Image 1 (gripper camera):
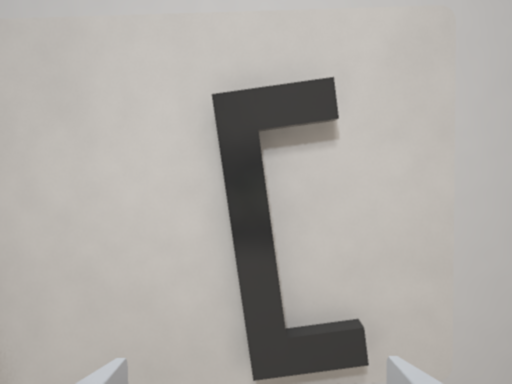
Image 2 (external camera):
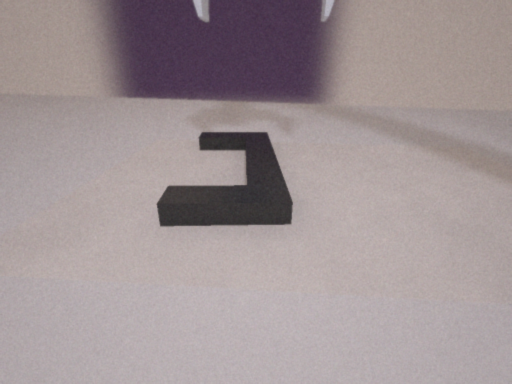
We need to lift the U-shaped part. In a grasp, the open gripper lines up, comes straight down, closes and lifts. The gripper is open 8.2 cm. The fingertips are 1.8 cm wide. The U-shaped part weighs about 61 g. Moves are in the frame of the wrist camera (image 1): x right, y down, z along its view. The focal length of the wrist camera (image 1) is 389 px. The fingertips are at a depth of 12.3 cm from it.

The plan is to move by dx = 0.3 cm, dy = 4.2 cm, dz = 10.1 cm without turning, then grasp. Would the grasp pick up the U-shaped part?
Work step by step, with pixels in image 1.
Open fingertips: (191, 369) and (333, 368)
Their height above the table: 0.5 cm
Way in: a finger hits the U-shaped part at (340, 364).
Answer: No
